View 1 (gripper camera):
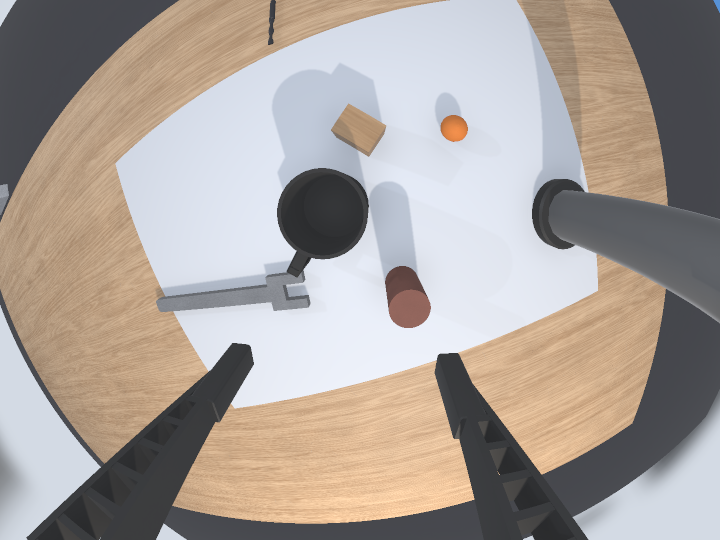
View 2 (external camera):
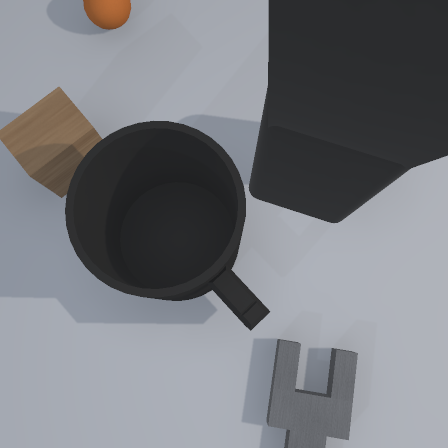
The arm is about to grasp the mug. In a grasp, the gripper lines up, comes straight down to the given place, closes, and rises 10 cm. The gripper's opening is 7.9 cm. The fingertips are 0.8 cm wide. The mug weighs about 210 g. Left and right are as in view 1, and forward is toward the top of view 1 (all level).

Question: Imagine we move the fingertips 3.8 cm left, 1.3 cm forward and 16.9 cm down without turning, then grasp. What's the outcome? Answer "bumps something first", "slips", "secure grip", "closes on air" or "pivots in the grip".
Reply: secure grip

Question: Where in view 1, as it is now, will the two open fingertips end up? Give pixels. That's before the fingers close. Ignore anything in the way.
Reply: [280, 244] and [360, 246]

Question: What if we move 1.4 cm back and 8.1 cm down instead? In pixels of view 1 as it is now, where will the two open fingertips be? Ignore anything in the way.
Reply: [297, 308] and [410, 312]

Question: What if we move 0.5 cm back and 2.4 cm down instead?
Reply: [271, 337] and [425, 344]
